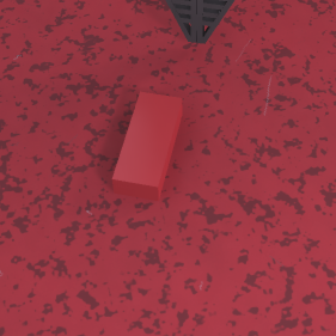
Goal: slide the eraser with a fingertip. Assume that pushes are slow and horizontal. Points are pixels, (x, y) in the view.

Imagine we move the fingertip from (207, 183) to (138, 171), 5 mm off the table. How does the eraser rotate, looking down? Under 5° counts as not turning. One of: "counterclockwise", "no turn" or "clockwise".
clockwise
